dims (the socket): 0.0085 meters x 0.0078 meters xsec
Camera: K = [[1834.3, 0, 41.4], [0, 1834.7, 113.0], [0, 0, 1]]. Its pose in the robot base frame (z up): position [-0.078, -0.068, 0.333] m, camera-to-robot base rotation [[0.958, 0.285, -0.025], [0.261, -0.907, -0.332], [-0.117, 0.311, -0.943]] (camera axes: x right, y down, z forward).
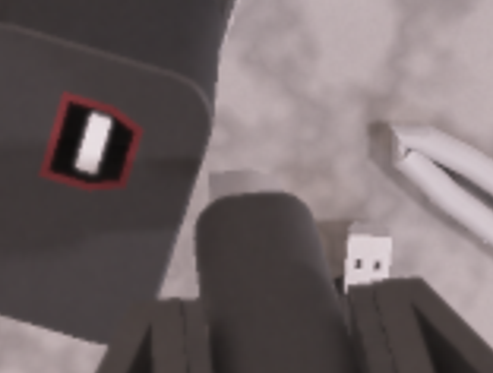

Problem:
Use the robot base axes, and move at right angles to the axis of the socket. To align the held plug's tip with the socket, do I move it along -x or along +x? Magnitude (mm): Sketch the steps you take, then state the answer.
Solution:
Move right ≈ -17.0 mm, along [0.99, 0.15, 0.00]
Move to the far side ≈ -2.5 mm, along [0.15, -0.99, 0.00]
x: -17.0 × 0.99 + -2.5 × 0.15 = -17.2 mm
Answer: -x, 17.2 mm
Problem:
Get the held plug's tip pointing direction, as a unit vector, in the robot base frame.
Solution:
[-0.10, -0.01, -1.00]
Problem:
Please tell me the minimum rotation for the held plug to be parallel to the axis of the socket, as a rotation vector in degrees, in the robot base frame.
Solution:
[1, -5, 0]
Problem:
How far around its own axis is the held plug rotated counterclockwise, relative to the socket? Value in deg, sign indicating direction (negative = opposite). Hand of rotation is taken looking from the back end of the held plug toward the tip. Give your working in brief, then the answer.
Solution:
Across its tip, its midline runs from x=211, y=207 to x=280, y=200
Matched to the socket, that would run from x=212, y=195 to x=278, y=212
So it's rolled about 22° counterclockwise
Answer: 22
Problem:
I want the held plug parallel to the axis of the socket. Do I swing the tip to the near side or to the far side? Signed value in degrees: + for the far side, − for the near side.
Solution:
0
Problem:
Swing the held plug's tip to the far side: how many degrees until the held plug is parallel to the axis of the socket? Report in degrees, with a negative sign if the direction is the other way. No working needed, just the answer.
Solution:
0
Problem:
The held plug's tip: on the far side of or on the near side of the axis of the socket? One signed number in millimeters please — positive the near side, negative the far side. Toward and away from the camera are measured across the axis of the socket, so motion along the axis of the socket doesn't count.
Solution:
-2.5
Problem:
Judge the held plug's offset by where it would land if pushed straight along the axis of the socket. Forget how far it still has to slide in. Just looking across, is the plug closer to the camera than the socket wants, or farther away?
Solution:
farther away
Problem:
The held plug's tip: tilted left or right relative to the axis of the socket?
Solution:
Left
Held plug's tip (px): x=245, y=204
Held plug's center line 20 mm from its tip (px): x=262, y=282
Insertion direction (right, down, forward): [0.12, -0.31, 0.94]
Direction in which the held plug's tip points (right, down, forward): [0.02, -0.33, 0.94]
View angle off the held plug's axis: 23 degrees
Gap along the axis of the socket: 3.7 mm
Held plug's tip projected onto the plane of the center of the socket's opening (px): x=245, y=191
